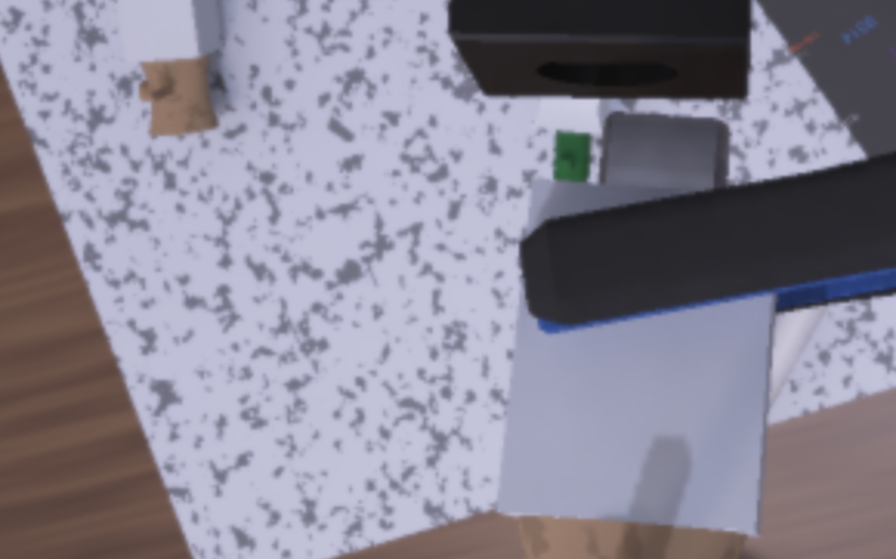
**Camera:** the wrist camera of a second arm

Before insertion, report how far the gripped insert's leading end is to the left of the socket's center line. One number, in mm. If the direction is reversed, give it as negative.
-4.2

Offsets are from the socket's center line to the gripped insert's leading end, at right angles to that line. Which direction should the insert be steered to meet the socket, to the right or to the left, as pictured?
It should be steered to the left.

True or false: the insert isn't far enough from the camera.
True

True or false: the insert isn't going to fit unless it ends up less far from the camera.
False

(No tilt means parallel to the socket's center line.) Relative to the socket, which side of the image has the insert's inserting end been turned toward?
Right

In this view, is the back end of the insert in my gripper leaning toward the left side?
Yes

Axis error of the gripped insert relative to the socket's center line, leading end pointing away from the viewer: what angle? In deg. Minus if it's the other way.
1.7

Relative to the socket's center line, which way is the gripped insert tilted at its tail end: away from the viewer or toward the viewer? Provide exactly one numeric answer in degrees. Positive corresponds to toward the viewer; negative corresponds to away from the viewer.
1.7
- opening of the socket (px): [607, 72]
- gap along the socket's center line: 3.9 mm
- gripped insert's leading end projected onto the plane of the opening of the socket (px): [669, 65]
